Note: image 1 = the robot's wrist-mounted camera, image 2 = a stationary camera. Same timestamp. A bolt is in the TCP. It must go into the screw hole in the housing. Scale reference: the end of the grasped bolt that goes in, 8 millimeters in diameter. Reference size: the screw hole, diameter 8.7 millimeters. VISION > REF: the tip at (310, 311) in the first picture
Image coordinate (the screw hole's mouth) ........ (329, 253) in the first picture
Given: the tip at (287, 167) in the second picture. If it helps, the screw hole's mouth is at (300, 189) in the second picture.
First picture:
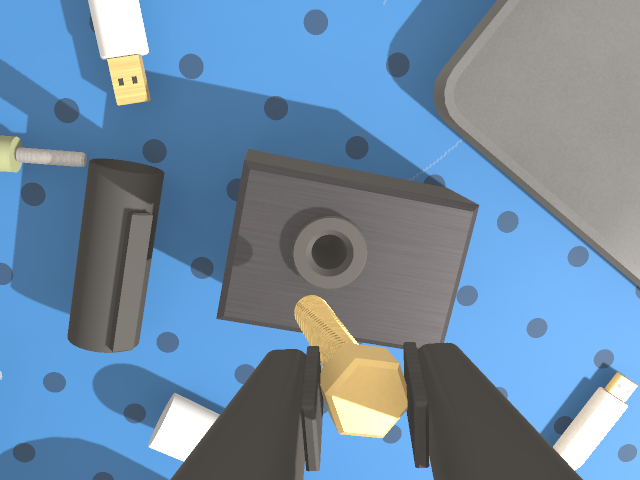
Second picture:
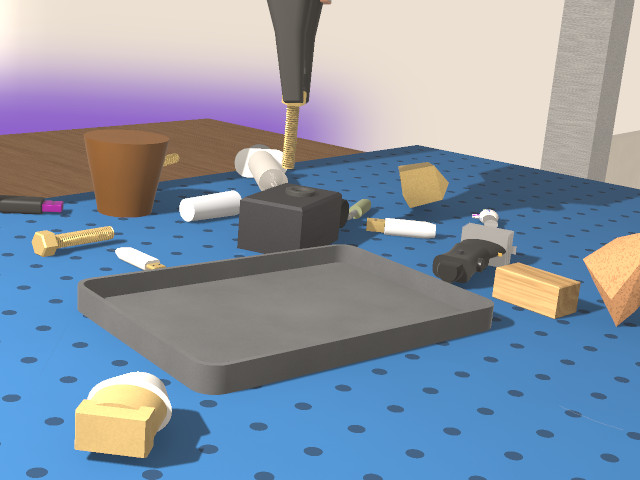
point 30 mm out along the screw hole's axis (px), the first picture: (344, 291)
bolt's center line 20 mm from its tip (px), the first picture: (330, 340)
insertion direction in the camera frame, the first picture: [-0.08, -0.23, 0.97]
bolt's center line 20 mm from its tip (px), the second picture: (290, 135)
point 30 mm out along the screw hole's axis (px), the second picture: (304, 140)
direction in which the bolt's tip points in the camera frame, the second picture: [-0.10, 0.92, 0.39]
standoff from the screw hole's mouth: 11.5 mm
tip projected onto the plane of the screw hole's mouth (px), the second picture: (286, 185)
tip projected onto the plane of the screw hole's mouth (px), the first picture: (307, 295)
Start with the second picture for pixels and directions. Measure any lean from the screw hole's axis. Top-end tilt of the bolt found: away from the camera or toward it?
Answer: The top end is tilted 8° toward the camera.
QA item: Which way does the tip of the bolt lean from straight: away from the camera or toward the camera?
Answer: The tip leans 8° away from the camera.
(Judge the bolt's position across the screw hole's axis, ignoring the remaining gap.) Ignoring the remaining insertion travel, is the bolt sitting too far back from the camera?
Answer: Yes.
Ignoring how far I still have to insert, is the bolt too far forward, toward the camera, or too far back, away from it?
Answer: It's too far back.
